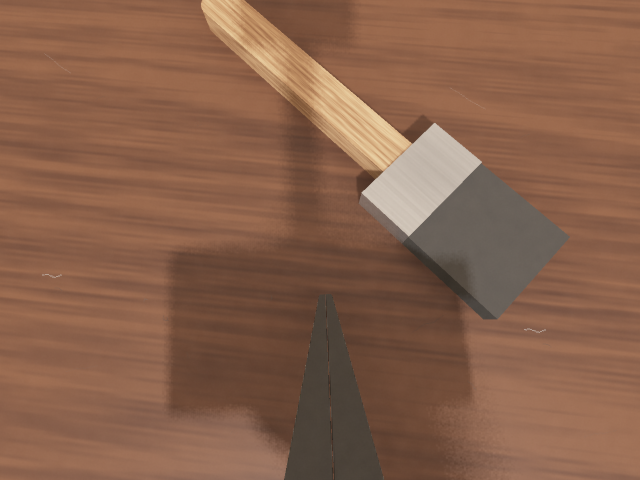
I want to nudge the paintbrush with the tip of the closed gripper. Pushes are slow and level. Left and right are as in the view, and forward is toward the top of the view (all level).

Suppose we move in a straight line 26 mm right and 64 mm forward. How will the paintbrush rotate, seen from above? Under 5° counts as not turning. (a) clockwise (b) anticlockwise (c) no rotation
c

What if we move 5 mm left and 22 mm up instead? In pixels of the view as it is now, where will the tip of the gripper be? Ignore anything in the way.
(312, 295)
